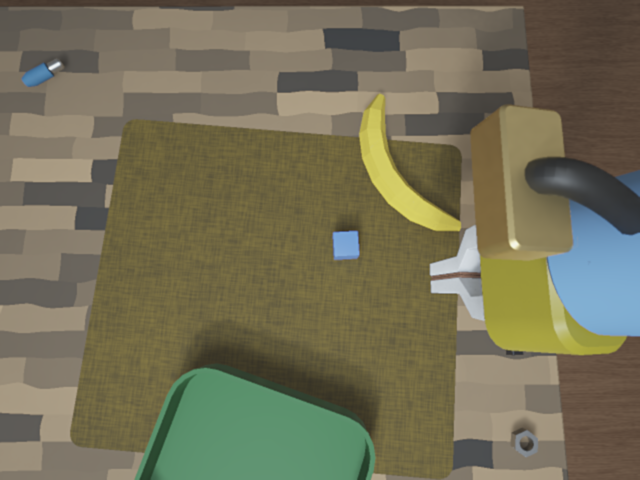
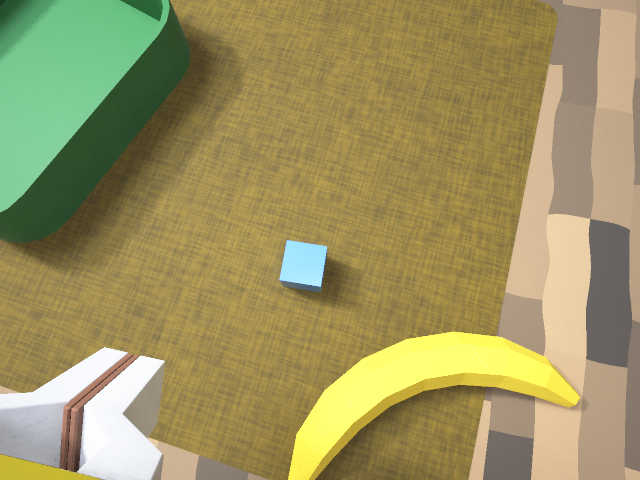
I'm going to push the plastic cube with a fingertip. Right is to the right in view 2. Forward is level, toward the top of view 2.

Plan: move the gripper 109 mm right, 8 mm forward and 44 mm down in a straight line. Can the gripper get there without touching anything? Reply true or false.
true
